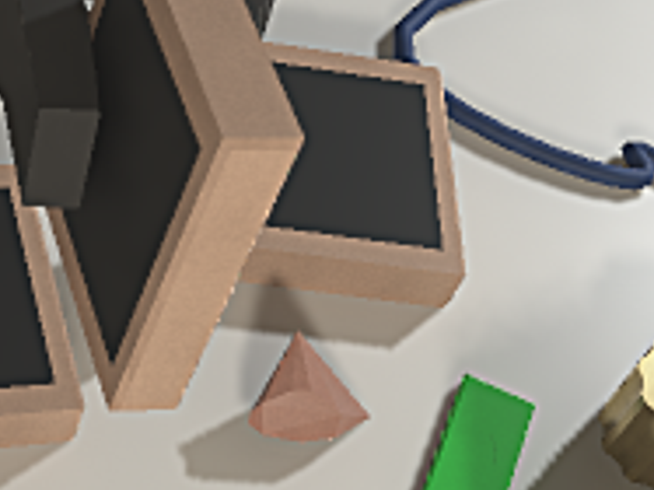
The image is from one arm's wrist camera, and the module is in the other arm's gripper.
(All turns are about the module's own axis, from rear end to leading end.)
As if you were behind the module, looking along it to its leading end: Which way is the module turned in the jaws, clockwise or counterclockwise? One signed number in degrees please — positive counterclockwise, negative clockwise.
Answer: +5.3
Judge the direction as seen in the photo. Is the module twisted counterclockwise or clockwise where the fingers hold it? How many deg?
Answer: clockwise, 5.3°
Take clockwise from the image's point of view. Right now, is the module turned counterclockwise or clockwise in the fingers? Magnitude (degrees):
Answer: clockwise, 5.3°
